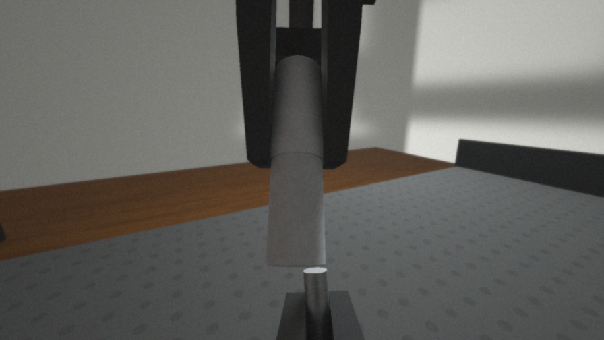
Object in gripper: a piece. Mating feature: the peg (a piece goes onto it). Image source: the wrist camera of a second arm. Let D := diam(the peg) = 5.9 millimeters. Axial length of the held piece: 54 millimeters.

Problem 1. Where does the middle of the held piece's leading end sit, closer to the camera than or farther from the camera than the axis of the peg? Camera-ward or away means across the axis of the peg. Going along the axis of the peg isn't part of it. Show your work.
Leading end at (295, 265), peg at (315, 270)
Gap along the axis ≈ 2.9 mm
Pushed straight on, it lands at (296, 279)
Its miss has a component of 7.5 px closer to the camera
Scale that way ≈ 1.08 px/mm
Offset = 7.5 / 1.08 = 6.9 mm
Final answer: Closer
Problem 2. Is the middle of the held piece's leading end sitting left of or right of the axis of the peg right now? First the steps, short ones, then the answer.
Leading end at (295, 265), peg at (315, 270)
Gap along the axis ≈ 2.9 mm
Pushed straight on, it lands at (296, 279)
Its miss has a component of 19.2 px left
Scale that way ≈ 4.2 px/mm
Offset = 19.2 / 4.2 = 4.6 mm
Final answer: Left
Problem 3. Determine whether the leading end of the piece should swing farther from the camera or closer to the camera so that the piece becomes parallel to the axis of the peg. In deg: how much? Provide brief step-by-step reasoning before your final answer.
Leading end at (295, 265)
50 mm back along its center line: (297, 84)
If it were straight, that would be at (285, 68)
The difference has a component of 14.8 px farther from the camera
At about 2.07 px/mm, that's 14.8 / 2.07 = 7.1 mm
Its rear end leans asin(7.1 / 50) = 8° that way, so its leading end points closer to the camera
Final answer: Farther, 8 degrees
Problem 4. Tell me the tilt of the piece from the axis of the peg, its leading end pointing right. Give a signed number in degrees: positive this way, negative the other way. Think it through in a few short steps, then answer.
Leading end at (295, 265)
50 mm back along its center line: (297, 84)
If it were straight, that would be at (285, 68)
The difference has a component of 11.3 px right
At about 3.49 px/mm, that's 11.3 / 3.49 = 3.2 mm
Its rear end leans asin(3.2 / 50) = 4° that way, so its leading end points left
Final answer: -4
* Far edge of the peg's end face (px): (314, 267)
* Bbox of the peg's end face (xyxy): [303, 267, 326, 273]
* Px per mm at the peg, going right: 4.0
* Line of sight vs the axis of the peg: 77 degrees
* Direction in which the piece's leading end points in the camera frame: [-0.01, 0.94, -0.35]
